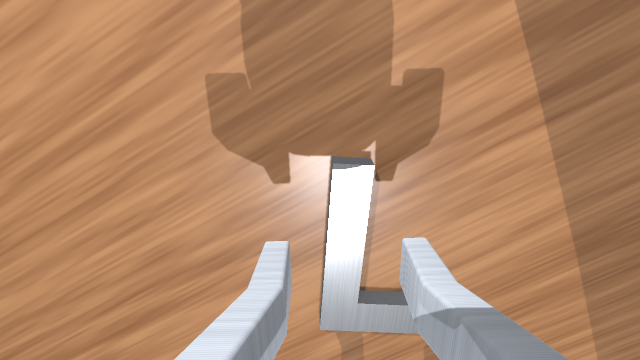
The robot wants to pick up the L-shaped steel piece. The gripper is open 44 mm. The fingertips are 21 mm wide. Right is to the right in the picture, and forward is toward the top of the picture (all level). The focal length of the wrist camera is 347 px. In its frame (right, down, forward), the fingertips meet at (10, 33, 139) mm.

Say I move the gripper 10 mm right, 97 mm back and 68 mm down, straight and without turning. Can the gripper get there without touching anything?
No.
